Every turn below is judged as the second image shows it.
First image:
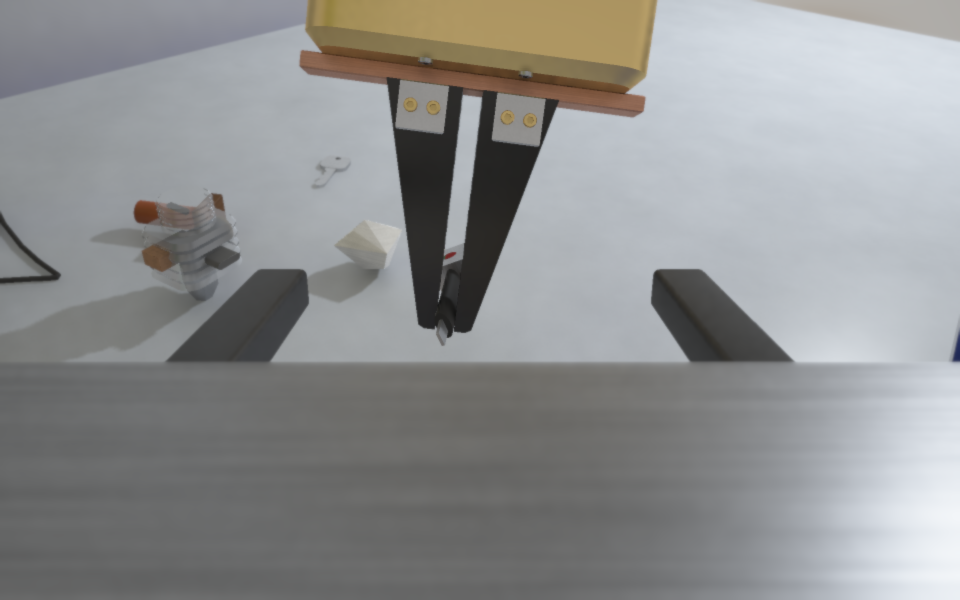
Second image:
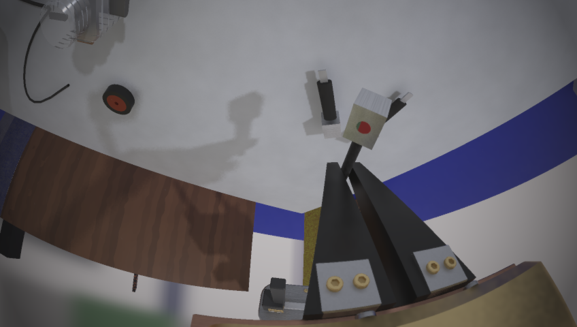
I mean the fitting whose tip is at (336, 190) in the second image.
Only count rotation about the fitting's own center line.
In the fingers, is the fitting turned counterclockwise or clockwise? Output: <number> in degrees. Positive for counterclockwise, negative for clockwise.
-30
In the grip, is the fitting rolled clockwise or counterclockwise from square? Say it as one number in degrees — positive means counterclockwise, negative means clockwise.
-30
